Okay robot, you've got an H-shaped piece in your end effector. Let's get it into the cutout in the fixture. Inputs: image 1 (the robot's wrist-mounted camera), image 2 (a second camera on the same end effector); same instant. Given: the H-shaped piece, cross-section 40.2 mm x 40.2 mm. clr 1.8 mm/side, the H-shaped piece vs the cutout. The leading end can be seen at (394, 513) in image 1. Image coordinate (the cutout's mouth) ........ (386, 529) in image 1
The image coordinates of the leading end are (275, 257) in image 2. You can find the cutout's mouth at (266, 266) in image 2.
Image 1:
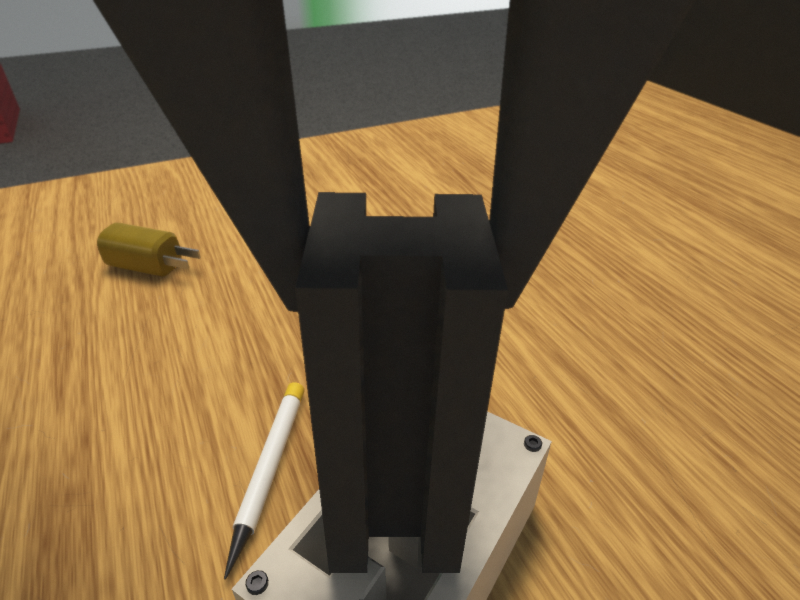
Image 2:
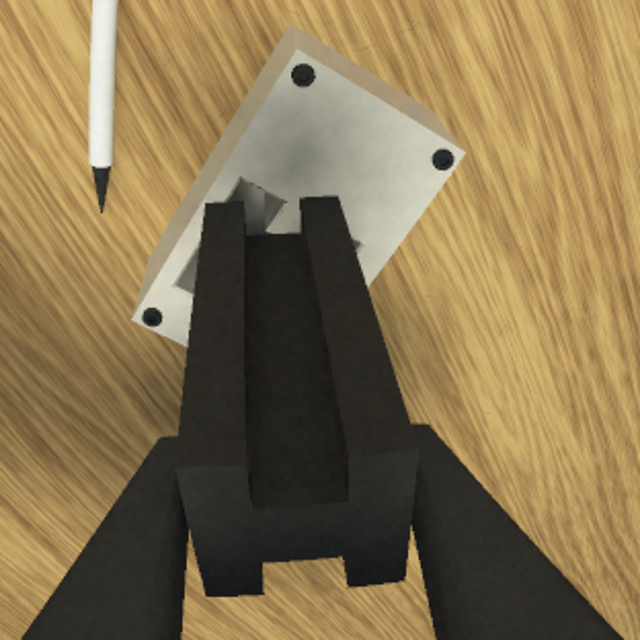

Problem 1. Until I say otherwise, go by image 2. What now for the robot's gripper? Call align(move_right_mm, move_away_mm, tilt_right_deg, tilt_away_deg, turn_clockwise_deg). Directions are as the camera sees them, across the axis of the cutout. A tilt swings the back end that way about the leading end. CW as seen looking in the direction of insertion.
align(-2.7, 4.5, -1, 1, 34)
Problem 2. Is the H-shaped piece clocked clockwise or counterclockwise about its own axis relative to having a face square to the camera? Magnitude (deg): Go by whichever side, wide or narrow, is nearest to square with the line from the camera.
clockwise, 1.5°
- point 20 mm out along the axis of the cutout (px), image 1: (385, 495)
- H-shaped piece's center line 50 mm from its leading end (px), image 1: (397, 413)
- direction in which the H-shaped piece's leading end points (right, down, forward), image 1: [-0.02, 0.79, 0.61]
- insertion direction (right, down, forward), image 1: [0.00, 0.78, 0.62]
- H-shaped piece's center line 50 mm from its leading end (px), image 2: (283, 352)
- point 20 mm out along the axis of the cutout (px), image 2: (267, 300)
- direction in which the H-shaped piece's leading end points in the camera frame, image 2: [-0.10, -0.33, 0.94]
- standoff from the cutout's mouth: 0.002 m
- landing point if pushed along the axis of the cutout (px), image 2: (274, 254)
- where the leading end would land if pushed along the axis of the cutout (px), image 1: (394, 517)
